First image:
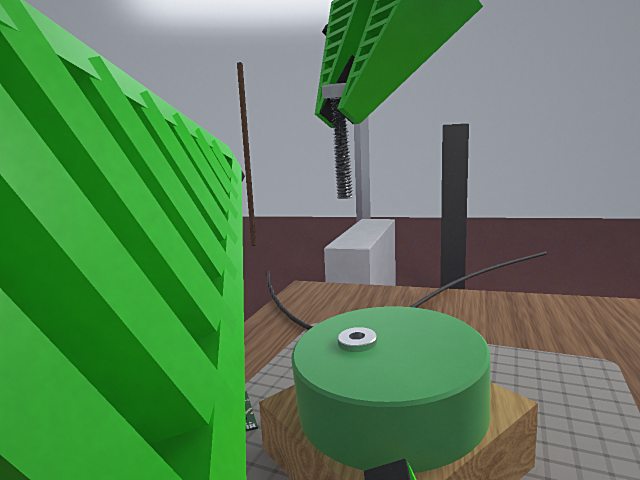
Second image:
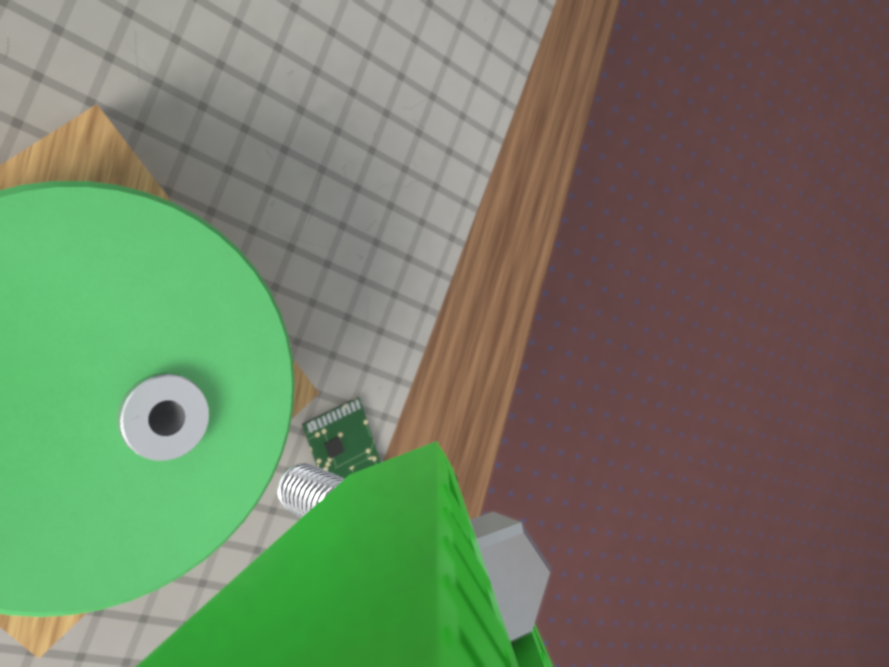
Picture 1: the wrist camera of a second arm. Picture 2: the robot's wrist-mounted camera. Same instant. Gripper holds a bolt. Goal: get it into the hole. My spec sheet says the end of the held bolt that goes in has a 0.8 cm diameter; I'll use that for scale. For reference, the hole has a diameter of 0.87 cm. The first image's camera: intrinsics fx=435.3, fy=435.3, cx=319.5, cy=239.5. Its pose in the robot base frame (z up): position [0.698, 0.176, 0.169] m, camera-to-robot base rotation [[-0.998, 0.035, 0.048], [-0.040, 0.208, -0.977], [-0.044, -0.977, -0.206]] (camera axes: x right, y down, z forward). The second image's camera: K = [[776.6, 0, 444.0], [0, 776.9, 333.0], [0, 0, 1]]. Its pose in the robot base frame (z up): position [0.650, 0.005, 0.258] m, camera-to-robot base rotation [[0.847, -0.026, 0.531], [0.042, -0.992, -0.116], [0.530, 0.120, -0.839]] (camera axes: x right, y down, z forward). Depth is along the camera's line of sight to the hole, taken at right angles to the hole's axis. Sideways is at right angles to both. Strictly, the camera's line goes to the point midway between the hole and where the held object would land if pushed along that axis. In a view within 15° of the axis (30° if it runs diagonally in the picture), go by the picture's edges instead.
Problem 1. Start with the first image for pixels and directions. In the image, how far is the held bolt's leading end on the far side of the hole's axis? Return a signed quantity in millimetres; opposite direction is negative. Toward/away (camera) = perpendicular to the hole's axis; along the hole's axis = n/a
-1.3

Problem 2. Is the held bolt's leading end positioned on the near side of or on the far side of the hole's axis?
Near side

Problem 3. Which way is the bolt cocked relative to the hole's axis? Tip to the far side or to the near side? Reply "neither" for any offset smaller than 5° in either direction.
neither

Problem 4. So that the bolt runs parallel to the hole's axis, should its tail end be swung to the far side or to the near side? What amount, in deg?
Far side, 2°

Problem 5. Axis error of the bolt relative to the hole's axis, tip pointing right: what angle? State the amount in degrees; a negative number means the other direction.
-1

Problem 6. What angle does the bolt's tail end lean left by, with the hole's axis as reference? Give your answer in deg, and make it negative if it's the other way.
-1
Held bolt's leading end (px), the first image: [345, 197]
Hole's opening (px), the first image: [357, 335]
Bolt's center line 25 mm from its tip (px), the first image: [341, 144]
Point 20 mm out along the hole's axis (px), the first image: [353, 300]
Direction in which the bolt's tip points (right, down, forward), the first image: [0.08, 0.96, 0.28]
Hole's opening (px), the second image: [167, 418]
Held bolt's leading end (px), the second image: [299, 487]
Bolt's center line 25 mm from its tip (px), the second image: [377, 526]
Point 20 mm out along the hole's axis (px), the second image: [193, 433]
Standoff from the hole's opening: 74.0 mm
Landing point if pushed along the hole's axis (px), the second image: [166, 413]
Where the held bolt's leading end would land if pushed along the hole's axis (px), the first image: [357, 336]

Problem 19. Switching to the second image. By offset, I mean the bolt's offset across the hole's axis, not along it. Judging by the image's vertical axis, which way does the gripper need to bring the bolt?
Down

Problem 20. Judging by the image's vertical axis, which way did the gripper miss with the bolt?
Up
